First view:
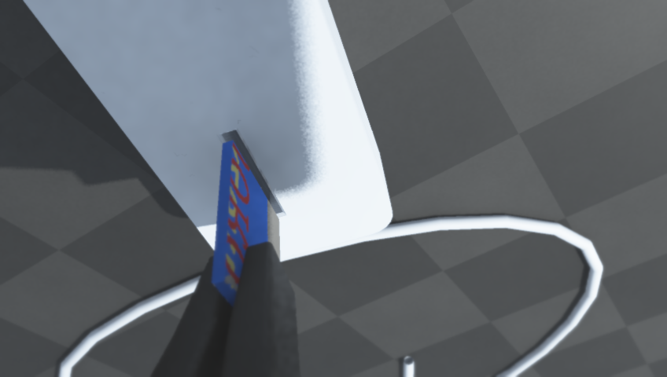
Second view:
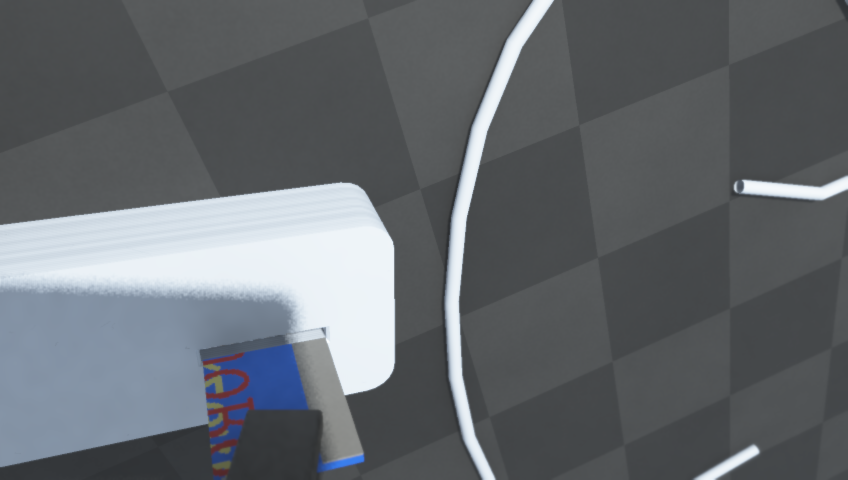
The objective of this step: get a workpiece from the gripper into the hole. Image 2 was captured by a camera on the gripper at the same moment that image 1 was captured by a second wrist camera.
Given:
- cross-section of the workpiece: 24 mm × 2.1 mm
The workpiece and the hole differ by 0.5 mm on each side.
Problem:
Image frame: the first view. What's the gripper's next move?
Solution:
It's lined up and straight, so slide it straight in.
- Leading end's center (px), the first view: x=253, y=183
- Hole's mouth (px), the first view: x=254, y=178
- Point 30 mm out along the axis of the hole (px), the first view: x=252, y=303
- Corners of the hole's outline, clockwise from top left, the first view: x=221, y=136, x=235, y=131, x=283, y=214, x=270, y=217
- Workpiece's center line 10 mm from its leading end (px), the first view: x=252, y=220
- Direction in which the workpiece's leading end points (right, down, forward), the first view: [-0.09, -0.70, 0.70]
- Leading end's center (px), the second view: x=265, y=351
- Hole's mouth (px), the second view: x=265, y=346
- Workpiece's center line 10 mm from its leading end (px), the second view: x=272, y=385
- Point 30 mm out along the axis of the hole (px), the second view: x=288, y=457
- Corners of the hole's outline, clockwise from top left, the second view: x=199, y=352, x=326, y=328, x=327, y=340, x=201, y=363
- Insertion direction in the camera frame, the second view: [-0.31, -0.50, 0.81]
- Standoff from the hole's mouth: 2 mm
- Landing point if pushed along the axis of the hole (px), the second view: x=264, y=347
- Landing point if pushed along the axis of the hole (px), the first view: x=253, y=178
